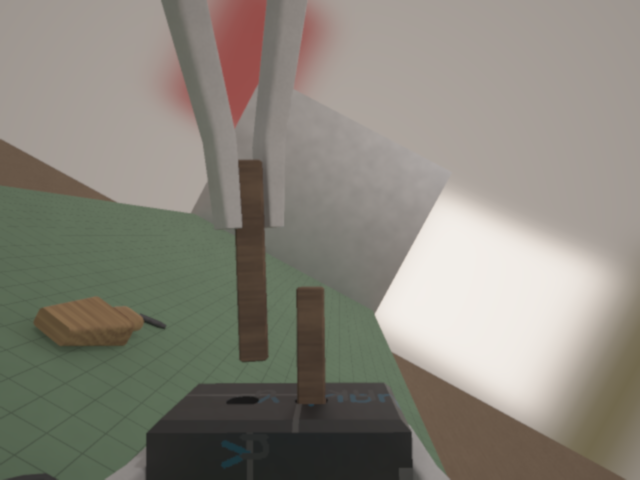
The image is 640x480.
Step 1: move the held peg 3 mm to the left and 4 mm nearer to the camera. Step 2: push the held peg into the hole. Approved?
Not yet. That move goes the wrong way. Tilt the held peg's rear end 4 degrees further from the camera, pivoting on its tip. Twist it 8 degrees clockwise, as seen from its rear end. Shift the held peg 3 mm to the left and 4 mm further from the camera. Then push it straight in.

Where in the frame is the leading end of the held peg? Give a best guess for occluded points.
(254, 359)

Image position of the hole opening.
(242, 400)

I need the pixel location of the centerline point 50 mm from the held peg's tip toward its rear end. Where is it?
(248, 175)

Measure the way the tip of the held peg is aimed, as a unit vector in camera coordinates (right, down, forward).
[0.03, 1.00, 0.02]

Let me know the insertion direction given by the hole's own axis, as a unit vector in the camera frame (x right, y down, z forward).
[0.01, 1.00, -0.06]

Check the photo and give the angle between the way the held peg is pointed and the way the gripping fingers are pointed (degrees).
2 degrees

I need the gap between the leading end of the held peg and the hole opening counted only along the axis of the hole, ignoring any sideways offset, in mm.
12 mm

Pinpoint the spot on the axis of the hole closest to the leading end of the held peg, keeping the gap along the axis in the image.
(242, 356)

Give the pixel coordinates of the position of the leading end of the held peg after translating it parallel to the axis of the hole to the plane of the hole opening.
(254, 405)

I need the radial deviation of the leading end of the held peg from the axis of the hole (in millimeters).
5 mm
